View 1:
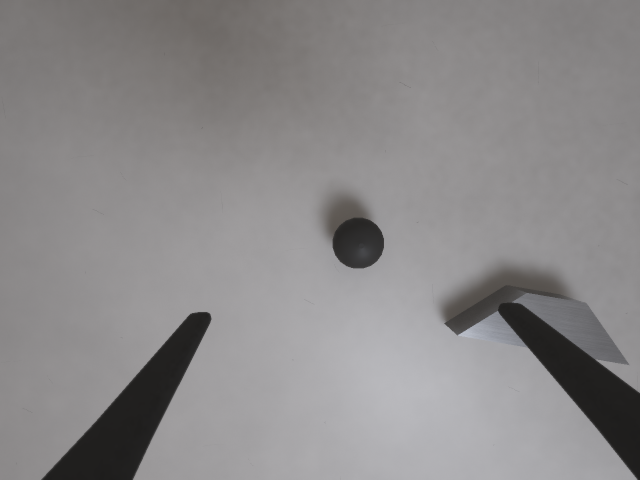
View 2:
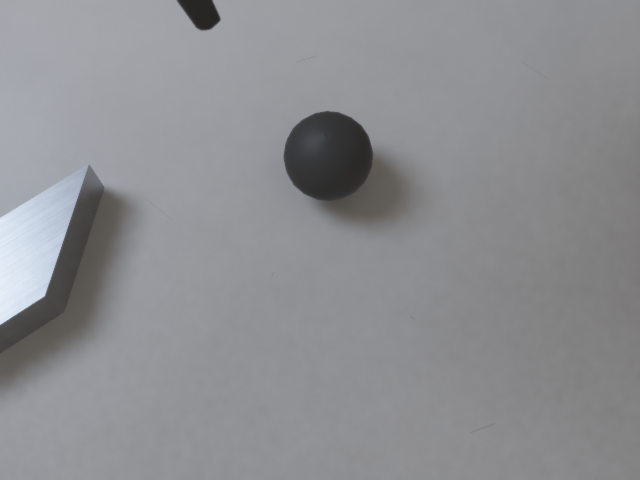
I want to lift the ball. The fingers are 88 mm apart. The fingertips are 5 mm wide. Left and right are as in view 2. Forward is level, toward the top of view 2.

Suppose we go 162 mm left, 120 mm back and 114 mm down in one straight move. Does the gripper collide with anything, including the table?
Yes.
